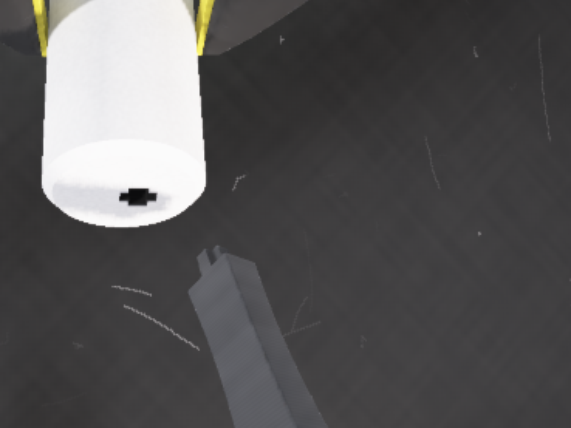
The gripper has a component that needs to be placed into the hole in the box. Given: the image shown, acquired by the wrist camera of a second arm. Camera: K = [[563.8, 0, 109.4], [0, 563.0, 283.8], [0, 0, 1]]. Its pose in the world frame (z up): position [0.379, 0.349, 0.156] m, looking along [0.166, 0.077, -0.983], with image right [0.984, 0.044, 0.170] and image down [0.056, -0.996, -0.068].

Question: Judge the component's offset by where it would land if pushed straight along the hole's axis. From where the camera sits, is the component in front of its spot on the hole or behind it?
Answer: behind
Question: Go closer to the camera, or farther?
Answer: Closer.
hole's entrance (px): (138,197)
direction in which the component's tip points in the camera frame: [-0.15, -0.74, 0.66]
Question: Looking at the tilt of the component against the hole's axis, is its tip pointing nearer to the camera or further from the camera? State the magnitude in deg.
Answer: further, 20.6°
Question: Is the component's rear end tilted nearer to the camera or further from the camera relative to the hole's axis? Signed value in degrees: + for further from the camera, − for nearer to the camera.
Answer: -20.6
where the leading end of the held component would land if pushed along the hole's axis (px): (208,200)
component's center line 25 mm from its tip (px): (264,391)
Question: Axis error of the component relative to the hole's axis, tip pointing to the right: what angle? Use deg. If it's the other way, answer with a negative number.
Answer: -11.1
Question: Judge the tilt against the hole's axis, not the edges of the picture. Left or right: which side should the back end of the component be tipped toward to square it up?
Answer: Left
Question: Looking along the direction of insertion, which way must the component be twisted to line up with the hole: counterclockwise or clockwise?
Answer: counterclockwise
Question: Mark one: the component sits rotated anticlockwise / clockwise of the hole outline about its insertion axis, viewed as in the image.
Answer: clockwise
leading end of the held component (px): (212,256)
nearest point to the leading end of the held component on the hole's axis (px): (139,254)
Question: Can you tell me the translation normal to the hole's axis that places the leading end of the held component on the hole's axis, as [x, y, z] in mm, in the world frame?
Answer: [-11.7, -0.3, -0.9]
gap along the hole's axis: 10.2 mm
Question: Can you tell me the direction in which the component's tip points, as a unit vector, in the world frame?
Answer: [-0.08, 0.78, -0.62]
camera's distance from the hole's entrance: 9.4 cm
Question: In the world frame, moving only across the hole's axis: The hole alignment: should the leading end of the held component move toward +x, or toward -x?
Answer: -x
